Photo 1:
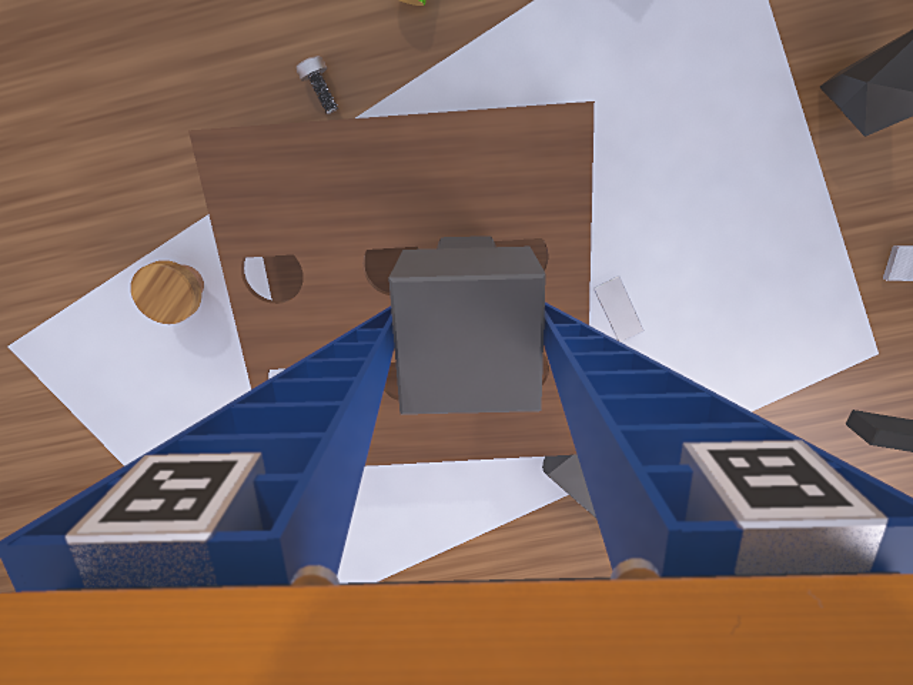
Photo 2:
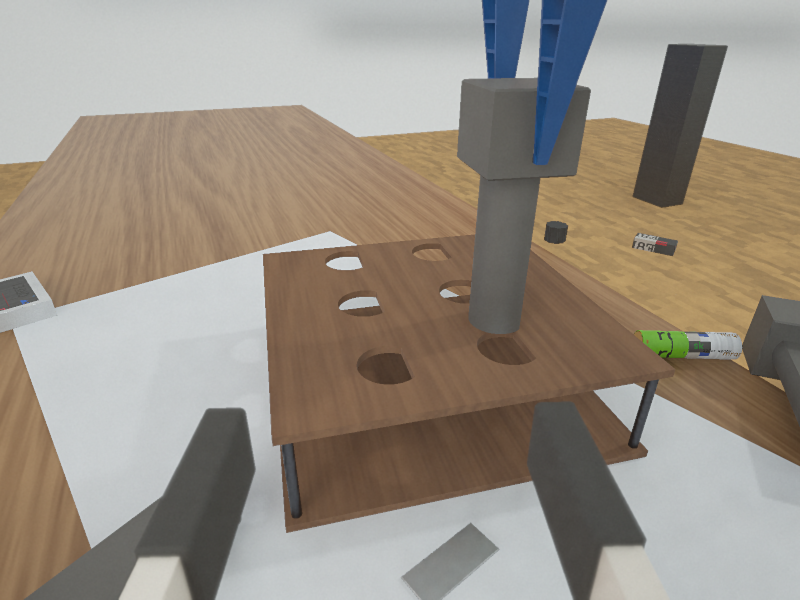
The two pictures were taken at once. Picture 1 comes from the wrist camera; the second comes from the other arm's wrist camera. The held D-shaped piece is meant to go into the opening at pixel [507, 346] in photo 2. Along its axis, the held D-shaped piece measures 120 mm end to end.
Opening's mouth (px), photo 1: [517, 258]
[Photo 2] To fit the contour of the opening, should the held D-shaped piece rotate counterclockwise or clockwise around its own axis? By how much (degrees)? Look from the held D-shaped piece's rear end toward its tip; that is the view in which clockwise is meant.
Counterclockwise, 2°
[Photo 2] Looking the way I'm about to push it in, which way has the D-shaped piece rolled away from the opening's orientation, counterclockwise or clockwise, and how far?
Clockwise, 2°.
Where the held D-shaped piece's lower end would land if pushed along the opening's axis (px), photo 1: [466, 253]
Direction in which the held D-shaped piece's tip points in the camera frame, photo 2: [-0.01, 0.88, 0.48]
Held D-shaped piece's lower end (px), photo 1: [466, 253]
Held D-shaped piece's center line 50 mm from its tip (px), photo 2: [505, 234]
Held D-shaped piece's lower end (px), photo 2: [495, 319]
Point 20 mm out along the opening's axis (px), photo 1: [521, 268]
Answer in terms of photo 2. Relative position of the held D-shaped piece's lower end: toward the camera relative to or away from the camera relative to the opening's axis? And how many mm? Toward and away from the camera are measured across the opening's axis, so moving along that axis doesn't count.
Away, 24 mm
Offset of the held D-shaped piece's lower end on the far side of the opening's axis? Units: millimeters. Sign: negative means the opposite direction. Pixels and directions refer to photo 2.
24
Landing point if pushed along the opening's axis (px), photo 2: [495, 320]
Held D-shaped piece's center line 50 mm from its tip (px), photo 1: [467, 281]
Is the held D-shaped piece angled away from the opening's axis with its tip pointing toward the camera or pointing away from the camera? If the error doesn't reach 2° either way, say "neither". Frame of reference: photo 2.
neither
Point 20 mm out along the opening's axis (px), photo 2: [512, 312]
